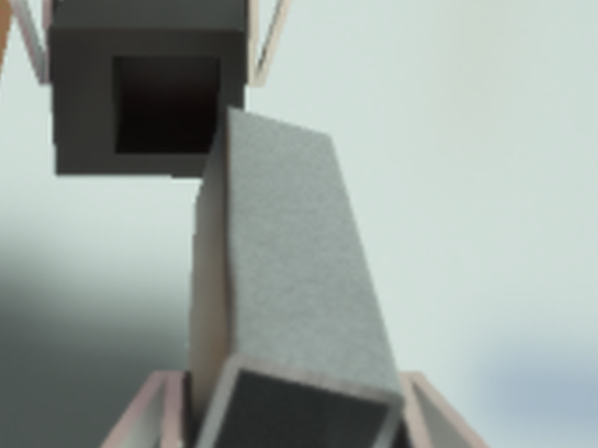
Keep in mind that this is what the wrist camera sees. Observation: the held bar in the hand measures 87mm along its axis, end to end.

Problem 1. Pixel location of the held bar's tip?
(263, 173)
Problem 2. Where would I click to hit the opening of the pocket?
(165, 106)
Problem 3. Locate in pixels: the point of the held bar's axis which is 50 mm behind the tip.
(276, 299)
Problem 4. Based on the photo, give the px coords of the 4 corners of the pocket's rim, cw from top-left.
(111, 56), (219, 56), (218, 154), (114, 154)
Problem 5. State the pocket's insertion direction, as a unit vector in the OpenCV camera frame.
[-0.02, -0.49, 0.87]
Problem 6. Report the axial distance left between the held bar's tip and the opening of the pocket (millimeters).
28.7 mm
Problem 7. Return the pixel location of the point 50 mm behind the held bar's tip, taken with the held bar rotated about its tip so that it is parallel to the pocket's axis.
(276, 334)
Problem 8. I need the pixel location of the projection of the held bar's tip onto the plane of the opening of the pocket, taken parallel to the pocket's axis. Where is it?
(257, 108)
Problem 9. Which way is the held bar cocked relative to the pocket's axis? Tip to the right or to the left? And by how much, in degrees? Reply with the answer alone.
0°
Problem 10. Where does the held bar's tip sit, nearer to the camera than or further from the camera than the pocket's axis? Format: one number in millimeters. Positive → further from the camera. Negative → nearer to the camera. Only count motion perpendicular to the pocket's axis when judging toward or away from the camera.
+0.4
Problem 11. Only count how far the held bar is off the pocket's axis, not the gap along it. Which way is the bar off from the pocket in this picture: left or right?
right
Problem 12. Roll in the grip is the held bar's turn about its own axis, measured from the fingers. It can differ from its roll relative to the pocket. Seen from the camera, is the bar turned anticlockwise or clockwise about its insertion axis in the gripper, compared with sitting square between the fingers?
Clockwise
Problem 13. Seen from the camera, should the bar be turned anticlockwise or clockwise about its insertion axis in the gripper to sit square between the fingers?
Anticlockwise
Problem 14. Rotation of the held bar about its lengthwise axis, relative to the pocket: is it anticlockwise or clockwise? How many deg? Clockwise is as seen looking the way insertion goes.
Clockwise, 16°
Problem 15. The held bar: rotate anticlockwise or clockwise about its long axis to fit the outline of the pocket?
Anticlockwise
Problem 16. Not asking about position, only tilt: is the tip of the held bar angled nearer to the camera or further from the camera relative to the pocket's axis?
Further
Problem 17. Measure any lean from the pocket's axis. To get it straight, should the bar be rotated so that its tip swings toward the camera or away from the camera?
Toward the camera
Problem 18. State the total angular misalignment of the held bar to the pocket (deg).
6°
